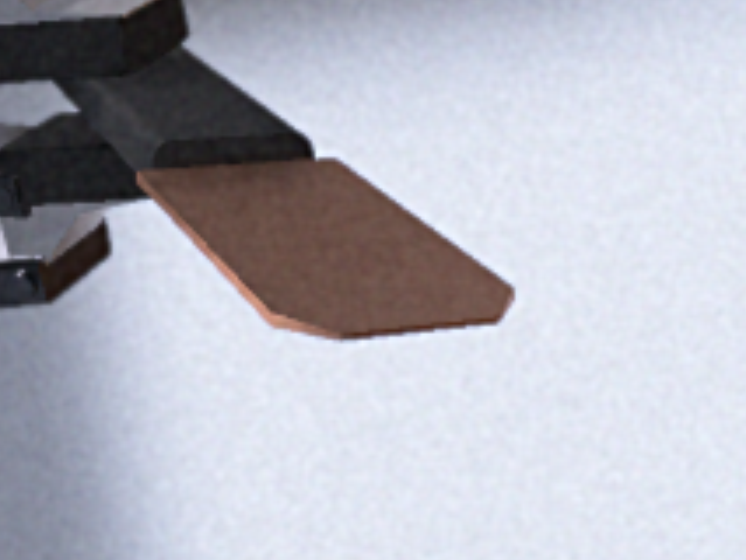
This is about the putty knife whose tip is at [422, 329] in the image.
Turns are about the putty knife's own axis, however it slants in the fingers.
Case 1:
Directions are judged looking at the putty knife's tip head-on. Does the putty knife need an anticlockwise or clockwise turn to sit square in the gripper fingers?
anticlockwise
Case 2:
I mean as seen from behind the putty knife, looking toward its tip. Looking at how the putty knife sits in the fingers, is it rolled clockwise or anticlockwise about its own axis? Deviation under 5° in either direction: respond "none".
anticlockwise
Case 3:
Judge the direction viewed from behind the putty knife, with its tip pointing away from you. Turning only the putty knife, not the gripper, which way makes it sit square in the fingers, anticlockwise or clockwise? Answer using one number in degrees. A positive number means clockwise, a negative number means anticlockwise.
11
